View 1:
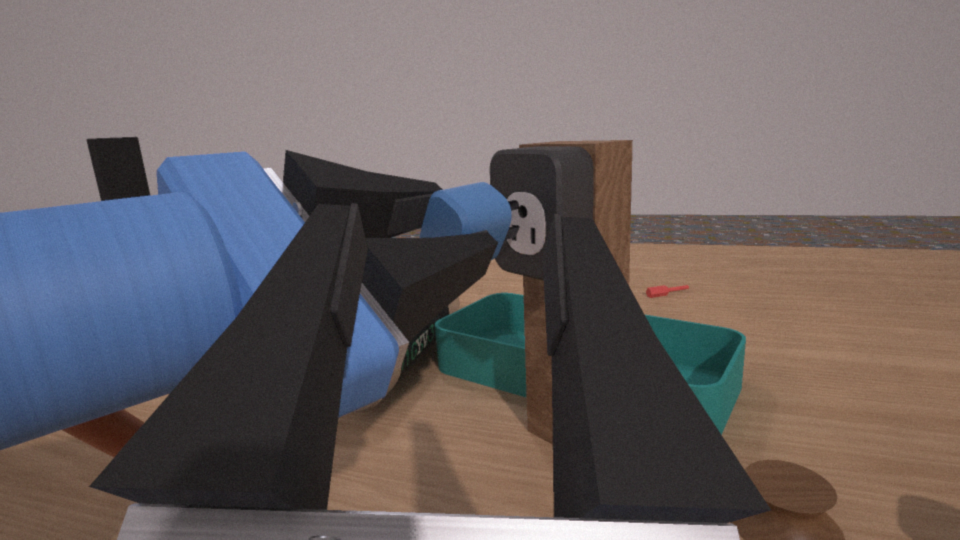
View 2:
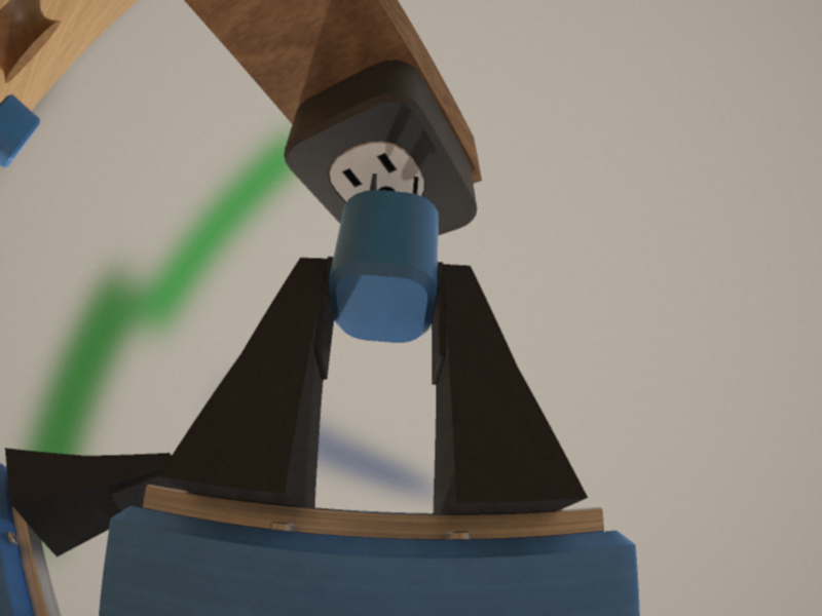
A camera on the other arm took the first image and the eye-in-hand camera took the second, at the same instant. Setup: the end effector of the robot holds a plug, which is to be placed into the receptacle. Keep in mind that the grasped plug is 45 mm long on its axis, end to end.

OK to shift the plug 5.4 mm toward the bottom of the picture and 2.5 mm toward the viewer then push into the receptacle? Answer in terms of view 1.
No. Swing the plug's tail end 3° toward the top of the picture and 2° away from the viewer, pivoting on its tip. Twist it 30° anticlockwise, as seen from its tail end. Then make that move, and slide it straight in.
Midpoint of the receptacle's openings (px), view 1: (523, 223)
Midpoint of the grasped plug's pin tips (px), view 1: (512, 214)
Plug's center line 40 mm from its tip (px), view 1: (449, 231)
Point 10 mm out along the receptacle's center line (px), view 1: (508, 227)
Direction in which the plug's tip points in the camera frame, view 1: [0.71, -0.26, 0.65]
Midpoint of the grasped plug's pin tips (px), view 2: (394, 193)
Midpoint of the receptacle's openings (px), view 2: (377, 181)
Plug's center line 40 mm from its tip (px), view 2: (383, 295)
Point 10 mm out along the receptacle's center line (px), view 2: (376, 202)
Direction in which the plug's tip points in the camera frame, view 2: [0.06, -0.83, 0.55]
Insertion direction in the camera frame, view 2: [0.00, -0.84, 0.55]
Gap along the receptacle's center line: 3.5 mm
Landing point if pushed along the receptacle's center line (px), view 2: (394, 186)
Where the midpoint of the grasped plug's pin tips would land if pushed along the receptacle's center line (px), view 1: (517, 213)
